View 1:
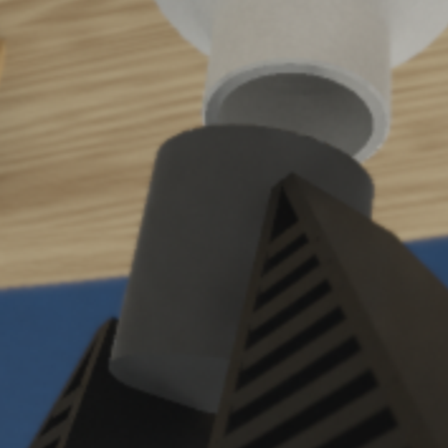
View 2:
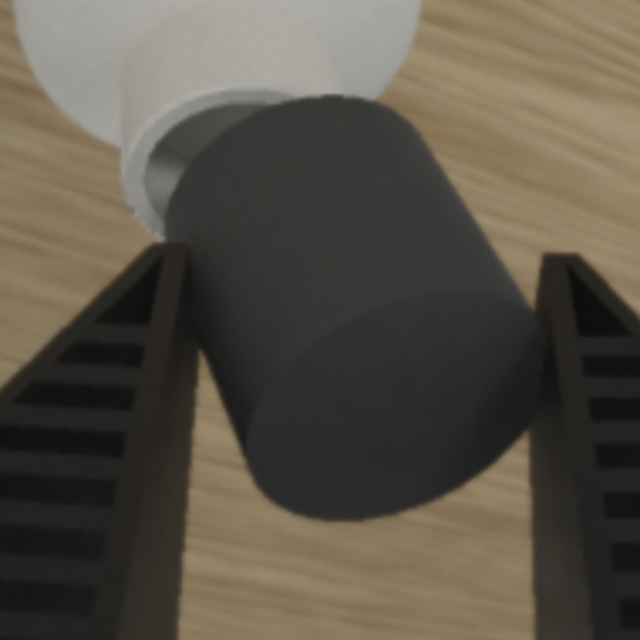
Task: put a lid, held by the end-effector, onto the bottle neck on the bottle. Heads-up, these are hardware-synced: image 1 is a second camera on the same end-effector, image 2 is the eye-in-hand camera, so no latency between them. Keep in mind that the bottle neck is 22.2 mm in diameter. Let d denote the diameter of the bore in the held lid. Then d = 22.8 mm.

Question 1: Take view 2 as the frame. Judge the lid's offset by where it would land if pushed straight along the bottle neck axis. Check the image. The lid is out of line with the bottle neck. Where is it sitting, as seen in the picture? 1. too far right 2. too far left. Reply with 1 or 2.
1
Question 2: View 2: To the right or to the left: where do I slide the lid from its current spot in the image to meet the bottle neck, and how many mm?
To the left, 4.9 mm
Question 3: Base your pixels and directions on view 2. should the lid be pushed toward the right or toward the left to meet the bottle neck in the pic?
toward the left
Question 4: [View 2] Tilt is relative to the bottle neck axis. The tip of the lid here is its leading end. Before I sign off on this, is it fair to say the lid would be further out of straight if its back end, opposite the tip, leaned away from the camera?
No
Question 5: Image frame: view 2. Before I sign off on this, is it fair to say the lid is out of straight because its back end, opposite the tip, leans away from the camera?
No
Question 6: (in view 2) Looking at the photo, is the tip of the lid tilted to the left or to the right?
To the left.
